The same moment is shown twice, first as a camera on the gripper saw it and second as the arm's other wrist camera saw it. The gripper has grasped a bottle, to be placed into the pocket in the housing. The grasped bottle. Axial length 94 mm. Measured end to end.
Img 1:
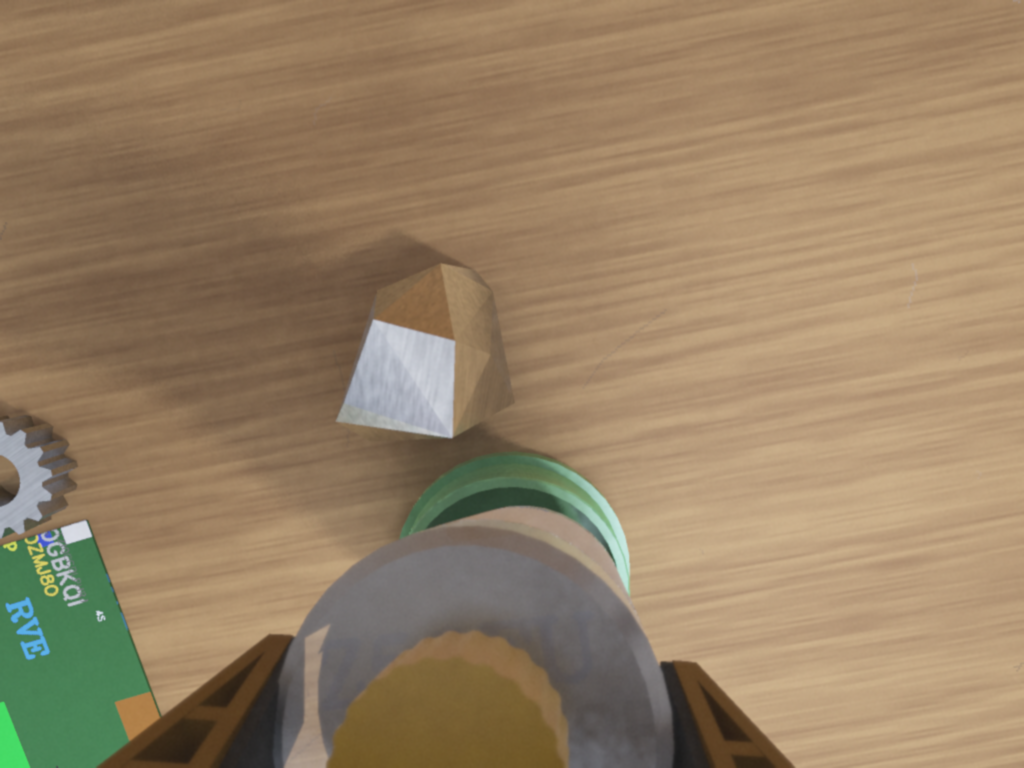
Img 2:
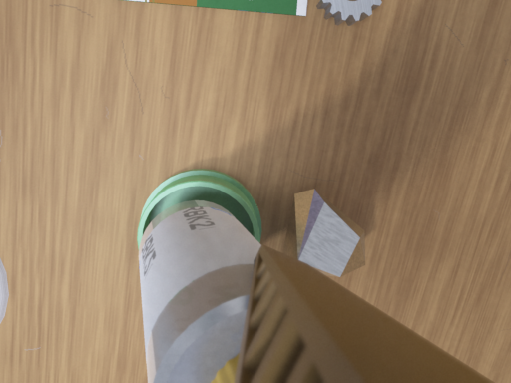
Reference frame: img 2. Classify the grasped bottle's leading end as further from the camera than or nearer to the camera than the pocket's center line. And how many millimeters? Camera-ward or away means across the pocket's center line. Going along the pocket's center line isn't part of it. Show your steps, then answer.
Img 2: leading end at [193, 249], pocket at [199, 240]
Img 1: leading end at [523, 608], pocket at [511, 592]
Let g be the gap along the axis, d the offset away from img 2's camera, and s the offset to the right in img 2
s ≈ -1.6 mm
In img 2 it looks 4.2 mm out along the axis: 0.37 g + 0.93 d + 0.01 s = 4.2
In img 1 it looks 3.2 mm out along the axis: 0.38 g - 0.12 d - 0.92 s = 3.2
Solving: g = 5.3 mm, d = 2.4 mm
So: 2.4 mm further
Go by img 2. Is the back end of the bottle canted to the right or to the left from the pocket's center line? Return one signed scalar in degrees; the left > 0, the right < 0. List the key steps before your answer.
Leading end at [193, 249]
50 mm back along its center line: [221, 312]
If it were straight, that would be at [177, 316]
The difference has a component of 42.6 px to the right
At about 3.41 px/mm, that's 42.6 / 3.41 = 12.5 mm
Its back end leans asin(12.5 / 50) = 14° that way, so its leading end points to the left
So: -14
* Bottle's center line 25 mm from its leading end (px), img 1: [513, 631]
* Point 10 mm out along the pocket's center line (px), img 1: [511, 611]
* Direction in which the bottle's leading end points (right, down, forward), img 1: [0.09, 0.14, 0.99]
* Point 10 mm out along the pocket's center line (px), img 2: [197, 249]
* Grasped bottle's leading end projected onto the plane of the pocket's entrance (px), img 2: [194, 244]
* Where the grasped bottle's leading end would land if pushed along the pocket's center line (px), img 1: [523, 598]
